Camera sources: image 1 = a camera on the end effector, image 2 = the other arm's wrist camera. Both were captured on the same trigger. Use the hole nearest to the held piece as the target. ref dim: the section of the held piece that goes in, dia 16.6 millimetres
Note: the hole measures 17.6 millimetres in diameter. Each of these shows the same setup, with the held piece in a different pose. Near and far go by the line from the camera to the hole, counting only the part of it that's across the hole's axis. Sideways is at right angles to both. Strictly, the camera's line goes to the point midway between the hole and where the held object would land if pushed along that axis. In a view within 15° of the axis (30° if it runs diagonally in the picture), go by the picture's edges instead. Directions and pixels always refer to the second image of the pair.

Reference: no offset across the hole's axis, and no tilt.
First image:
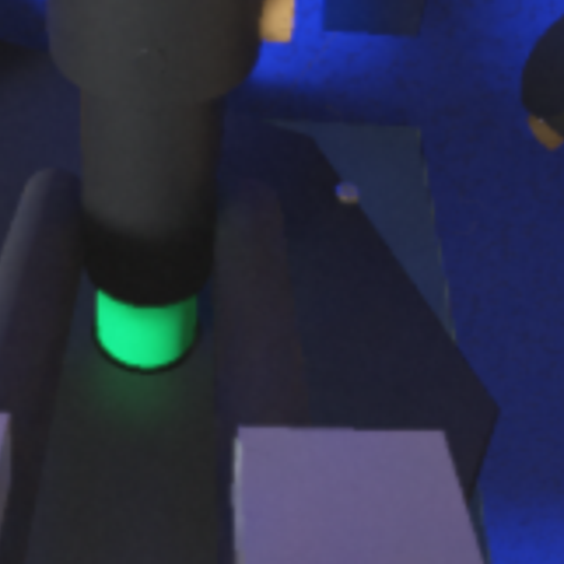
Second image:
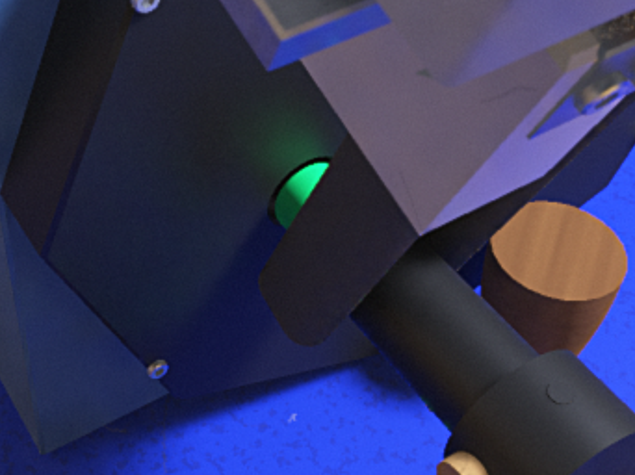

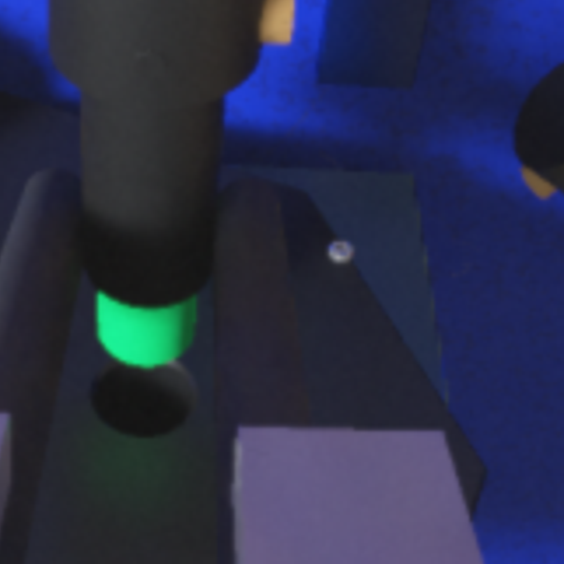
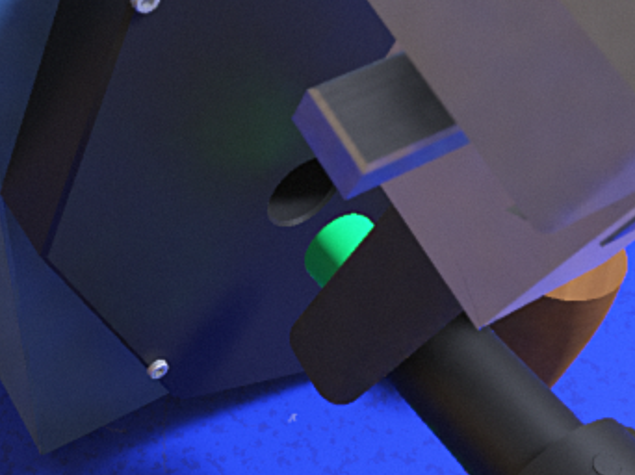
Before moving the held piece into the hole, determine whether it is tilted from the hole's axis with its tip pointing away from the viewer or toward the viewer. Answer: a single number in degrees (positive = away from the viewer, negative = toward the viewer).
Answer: 0

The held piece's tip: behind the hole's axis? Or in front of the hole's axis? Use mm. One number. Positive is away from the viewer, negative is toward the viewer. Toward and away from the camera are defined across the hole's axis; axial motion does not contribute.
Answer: 4.3

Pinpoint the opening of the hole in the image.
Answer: [305, 192]
